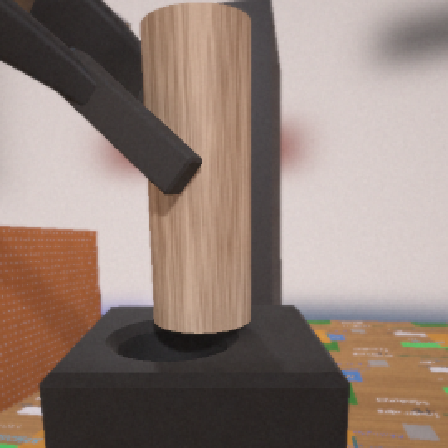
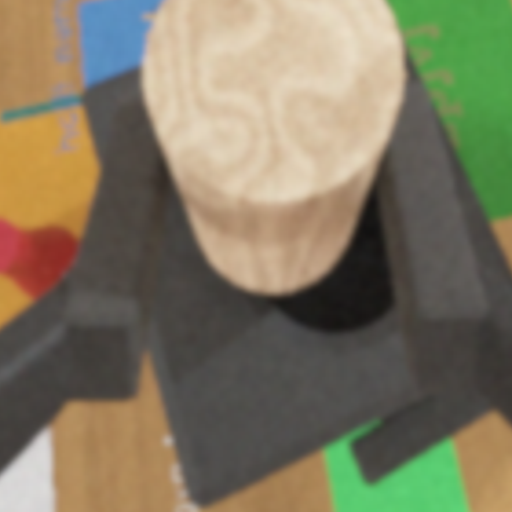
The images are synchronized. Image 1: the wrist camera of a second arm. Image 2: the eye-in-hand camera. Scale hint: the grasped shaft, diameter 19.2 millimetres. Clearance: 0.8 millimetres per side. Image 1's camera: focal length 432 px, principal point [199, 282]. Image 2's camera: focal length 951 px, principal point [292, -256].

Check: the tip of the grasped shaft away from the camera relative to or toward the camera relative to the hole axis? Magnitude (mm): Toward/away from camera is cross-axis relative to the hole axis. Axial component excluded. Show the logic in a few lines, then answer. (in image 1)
Tip at [202, 317], hole at [172, 336]
Gap along the axis ≈ 2.0 mm
Pushed straight in, it lands at [202, 327]
Its miss has a component of 8.2 px away from the camera
Scale that way ≈ 1.62 px/mm
Offset = 8.2 / 1.62 = 5.1 mm
So: away, 5.1 mm
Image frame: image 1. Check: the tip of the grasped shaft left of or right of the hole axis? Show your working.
Tip at [202, 317], hole at [172, 336]
Gap along the axis ≈ 2.0 mm
Pushed straight in, it lands at [202, 327]
Its miss has a component of 30.2 px right
Scale that way ≈ 5.17 px/mm
Offset = 30.2 / 5.17 = 5.8 mm
So: right
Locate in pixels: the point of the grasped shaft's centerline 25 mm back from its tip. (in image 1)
[199, 189]
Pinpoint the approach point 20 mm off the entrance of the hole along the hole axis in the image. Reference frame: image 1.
[168, 229]
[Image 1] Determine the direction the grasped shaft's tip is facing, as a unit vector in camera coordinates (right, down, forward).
[0.02, 0.98, 0.20]
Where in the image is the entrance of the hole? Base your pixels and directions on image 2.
[333, 230]
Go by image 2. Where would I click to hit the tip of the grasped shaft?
[273, 199]
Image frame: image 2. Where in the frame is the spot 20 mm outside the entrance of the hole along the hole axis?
[343, 196]
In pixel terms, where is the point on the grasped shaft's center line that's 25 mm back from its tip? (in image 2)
[273, 149]
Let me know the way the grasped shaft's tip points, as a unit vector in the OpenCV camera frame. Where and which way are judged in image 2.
[-0.02, 0.58, 0.81]
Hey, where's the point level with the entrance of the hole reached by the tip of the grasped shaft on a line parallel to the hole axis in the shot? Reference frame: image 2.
[273, 203]
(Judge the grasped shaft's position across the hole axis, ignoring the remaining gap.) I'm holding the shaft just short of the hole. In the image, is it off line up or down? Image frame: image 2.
up
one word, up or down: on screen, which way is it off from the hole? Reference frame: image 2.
up
